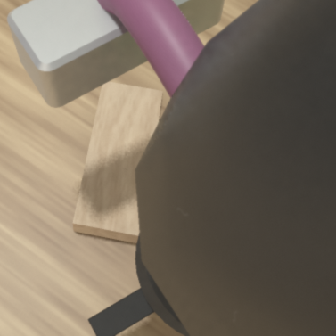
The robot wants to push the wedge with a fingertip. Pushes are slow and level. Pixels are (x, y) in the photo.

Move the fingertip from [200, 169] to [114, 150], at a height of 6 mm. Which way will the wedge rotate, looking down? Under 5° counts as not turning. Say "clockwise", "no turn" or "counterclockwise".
counterclockwise
